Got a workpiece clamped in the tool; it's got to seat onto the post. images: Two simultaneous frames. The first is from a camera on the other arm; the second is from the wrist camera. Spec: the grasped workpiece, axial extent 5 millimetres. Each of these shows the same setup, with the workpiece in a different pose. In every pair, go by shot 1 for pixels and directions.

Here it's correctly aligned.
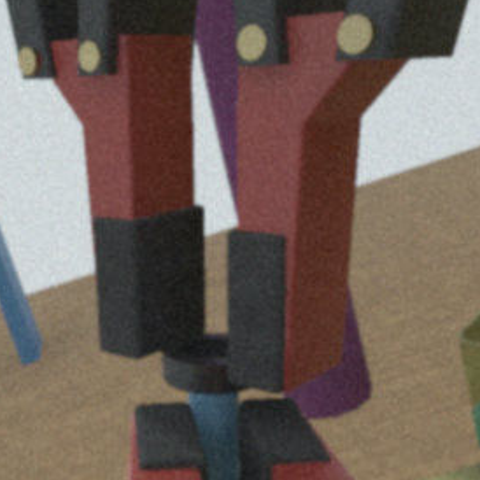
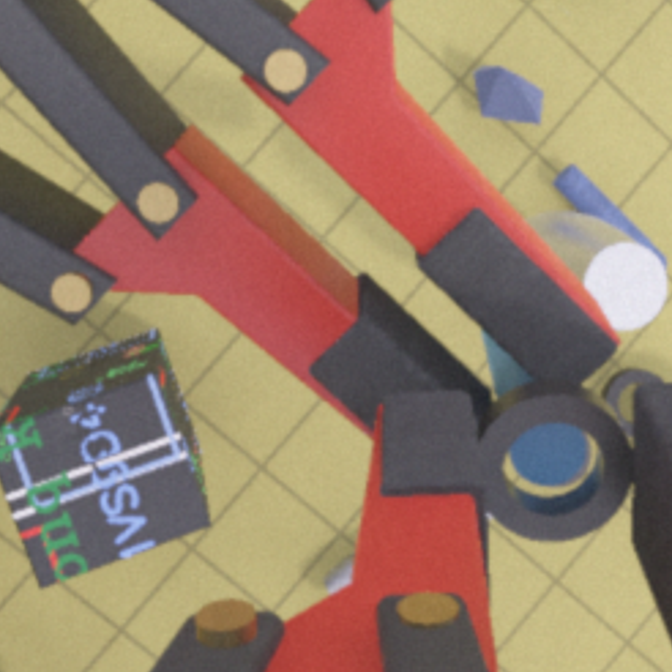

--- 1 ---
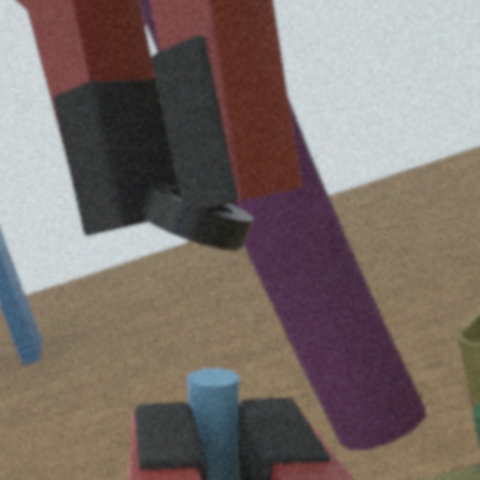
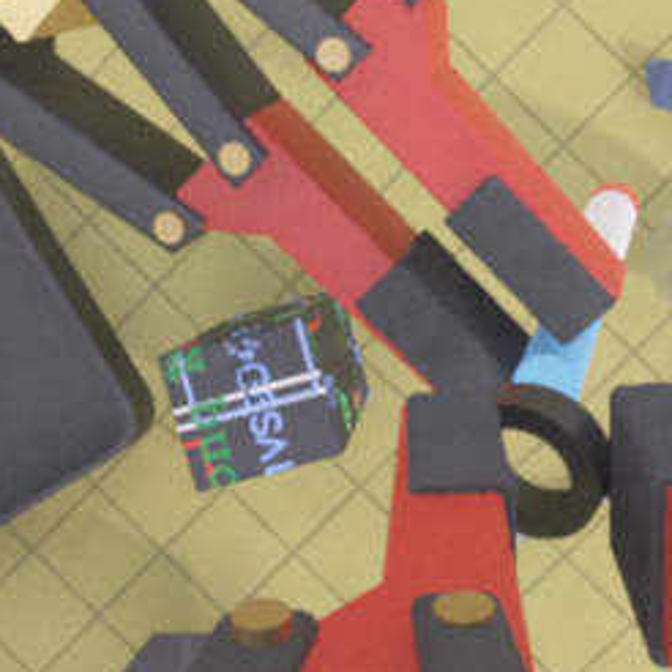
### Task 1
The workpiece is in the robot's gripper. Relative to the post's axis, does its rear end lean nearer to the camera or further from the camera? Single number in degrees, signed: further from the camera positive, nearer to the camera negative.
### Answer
-0.5
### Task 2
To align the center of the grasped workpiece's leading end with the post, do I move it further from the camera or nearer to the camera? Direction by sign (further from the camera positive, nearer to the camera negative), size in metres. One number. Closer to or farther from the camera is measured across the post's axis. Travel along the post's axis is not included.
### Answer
-0.0002

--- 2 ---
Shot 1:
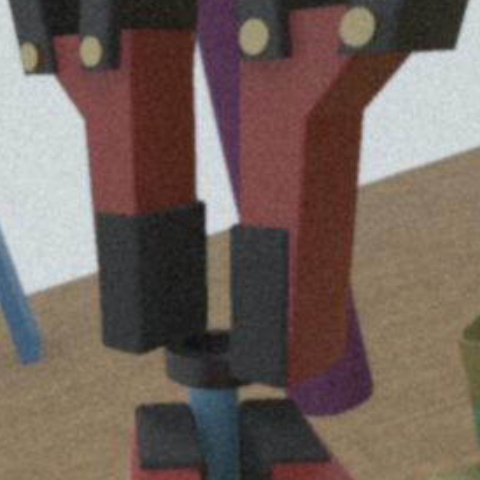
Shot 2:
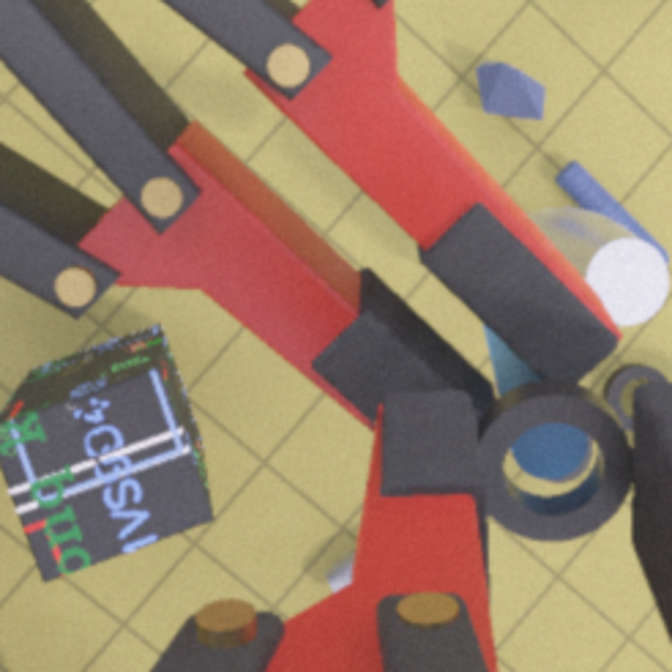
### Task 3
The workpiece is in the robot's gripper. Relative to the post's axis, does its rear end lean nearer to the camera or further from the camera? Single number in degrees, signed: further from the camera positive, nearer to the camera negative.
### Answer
0.1
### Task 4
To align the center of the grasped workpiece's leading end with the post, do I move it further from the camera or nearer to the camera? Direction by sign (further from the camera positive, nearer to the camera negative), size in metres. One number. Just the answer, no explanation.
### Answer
-0.0002

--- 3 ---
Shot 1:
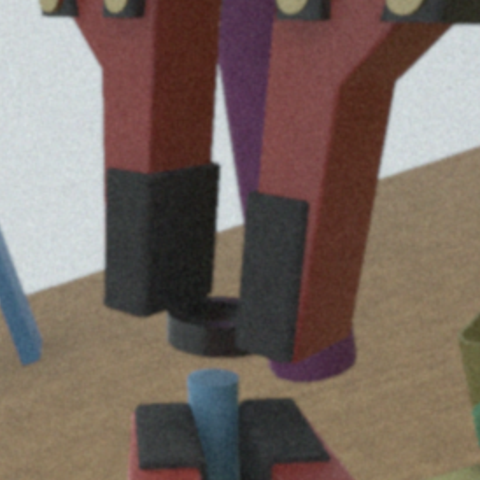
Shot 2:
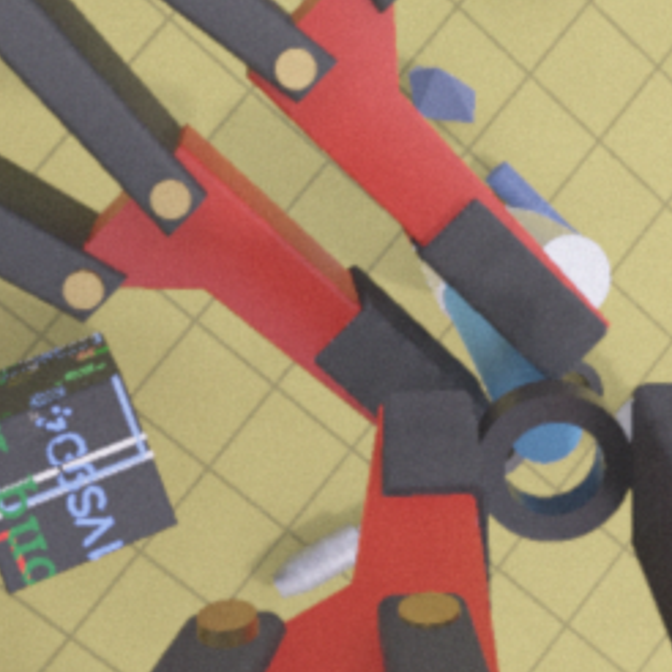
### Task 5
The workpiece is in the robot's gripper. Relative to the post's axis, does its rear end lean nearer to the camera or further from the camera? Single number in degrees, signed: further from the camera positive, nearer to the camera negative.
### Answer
-1.7
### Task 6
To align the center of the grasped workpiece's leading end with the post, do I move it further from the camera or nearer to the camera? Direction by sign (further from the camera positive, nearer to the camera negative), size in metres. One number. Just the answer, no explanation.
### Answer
0.0011
